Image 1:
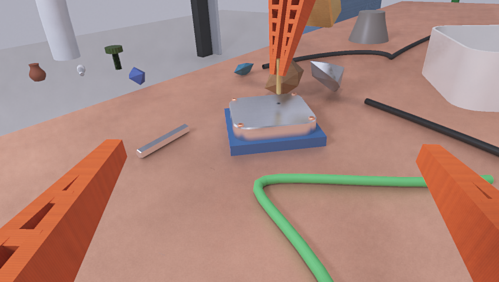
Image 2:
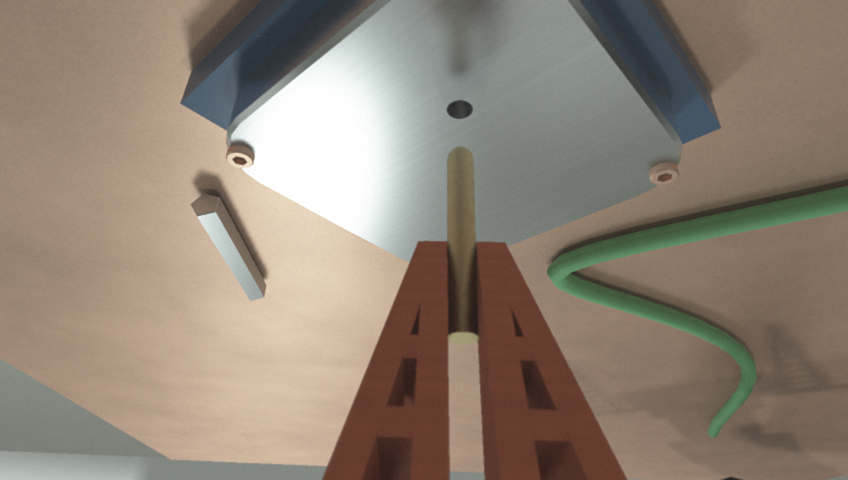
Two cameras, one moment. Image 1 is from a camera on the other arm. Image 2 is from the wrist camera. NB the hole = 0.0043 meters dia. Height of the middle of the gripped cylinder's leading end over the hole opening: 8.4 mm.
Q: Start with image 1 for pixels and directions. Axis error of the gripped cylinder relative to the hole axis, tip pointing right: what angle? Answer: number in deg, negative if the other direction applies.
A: 0
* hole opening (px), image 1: [278, 103]
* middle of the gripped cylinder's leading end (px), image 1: [278, 94]
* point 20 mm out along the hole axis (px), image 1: [278, 81]
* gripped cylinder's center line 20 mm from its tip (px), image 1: [278, 71]
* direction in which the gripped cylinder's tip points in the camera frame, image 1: [0.04, 0.87, 0.49]
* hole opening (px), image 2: [459, 109]
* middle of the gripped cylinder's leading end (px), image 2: [460, 149]
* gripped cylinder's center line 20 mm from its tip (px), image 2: [461, 264]
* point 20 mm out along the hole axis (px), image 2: [460, 212]
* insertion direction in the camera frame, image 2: [0.03, -0.86, 0.52]
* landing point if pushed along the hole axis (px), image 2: [459, 109]
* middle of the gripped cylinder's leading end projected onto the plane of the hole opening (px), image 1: [278, 103]
